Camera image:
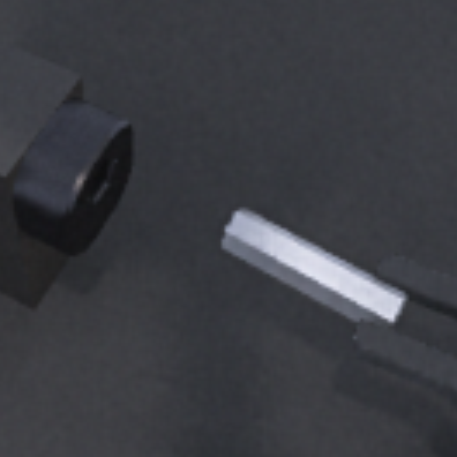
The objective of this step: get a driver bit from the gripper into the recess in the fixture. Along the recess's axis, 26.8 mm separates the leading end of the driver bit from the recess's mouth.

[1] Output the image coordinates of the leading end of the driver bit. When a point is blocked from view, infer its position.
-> [230, 226]
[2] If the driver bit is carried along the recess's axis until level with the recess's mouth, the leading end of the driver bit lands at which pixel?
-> [118, 174]
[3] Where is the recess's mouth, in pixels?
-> [101, 180]
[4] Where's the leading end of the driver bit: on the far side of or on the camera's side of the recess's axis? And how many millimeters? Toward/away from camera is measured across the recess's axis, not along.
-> Unclear from this view: somewhere between 2.0 mm to the far side and 13.0 mm to the far side. A closer look or another angle would help.
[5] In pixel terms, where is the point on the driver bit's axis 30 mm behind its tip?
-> [365, 299]
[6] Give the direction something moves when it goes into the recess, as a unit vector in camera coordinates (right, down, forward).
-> [-0.87, -0.37, 0.32]
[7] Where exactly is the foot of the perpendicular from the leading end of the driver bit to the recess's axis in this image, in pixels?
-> [218, 235]
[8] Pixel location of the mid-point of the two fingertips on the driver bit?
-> [366, 300]
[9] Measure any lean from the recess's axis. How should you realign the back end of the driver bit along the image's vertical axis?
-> Tilt it up
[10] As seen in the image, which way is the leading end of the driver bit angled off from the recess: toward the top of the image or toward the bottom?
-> top
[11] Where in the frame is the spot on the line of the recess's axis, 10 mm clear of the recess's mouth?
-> [144, 200]
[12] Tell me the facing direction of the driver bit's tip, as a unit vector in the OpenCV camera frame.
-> [-0.84, -0.42, 0.35]
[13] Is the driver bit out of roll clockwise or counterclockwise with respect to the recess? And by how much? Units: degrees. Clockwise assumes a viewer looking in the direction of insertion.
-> Hard to tell from this view: somewhere between 17 degrees clockwise and 18 degrees counterclockwise. A closer look or another angle would help.
